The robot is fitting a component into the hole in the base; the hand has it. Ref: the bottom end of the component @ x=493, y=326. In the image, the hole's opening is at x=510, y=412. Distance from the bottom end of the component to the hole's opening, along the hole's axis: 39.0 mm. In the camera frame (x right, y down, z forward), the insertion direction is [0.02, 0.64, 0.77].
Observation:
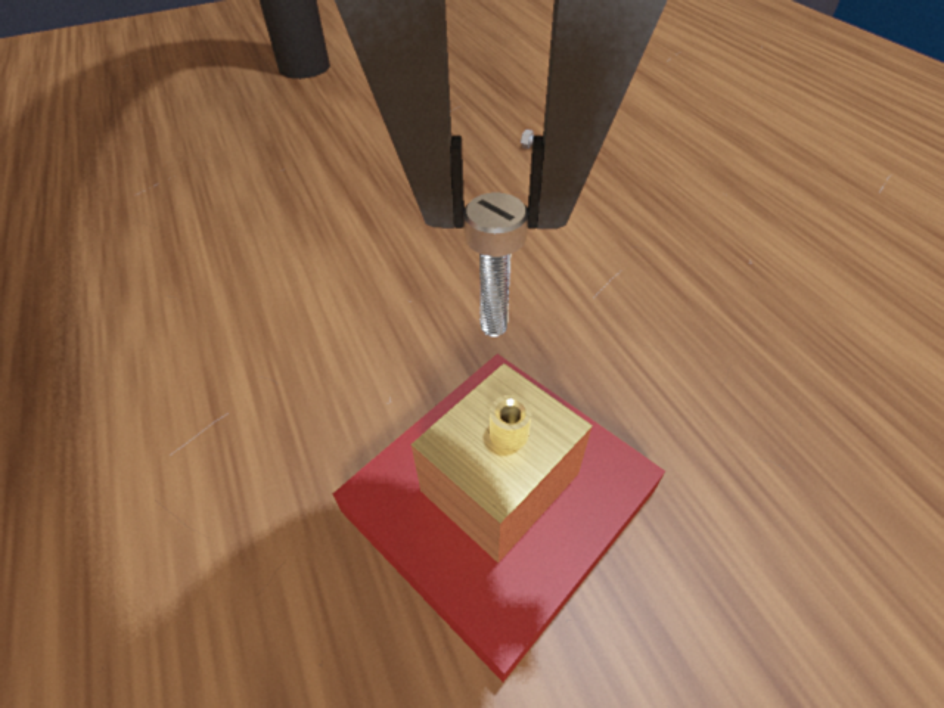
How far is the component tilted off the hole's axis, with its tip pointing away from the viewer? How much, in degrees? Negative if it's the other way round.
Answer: +0.3

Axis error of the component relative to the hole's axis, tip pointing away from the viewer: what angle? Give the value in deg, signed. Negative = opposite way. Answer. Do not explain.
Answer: +0.3

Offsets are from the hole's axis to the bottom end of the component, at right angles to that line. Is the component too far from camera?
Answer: No

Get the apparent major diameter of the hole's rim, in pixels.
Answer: 23

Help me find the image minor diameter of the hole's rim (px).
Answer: 19

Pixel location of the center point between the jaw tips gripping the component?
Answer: x=495, y=223

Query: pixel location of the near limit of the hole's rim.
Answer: x=510, y=421

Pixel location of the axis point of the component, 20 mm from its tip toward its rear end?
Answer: x=495, y=255

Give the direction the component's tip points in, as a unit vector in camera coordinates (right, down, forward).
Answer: [0.02, 0.63, 0.77]

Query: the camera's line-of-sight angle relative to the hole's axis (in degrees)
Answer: 33.6

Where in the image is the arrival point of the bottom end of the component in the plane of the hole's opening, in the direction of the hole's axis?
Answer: x=492, y=423
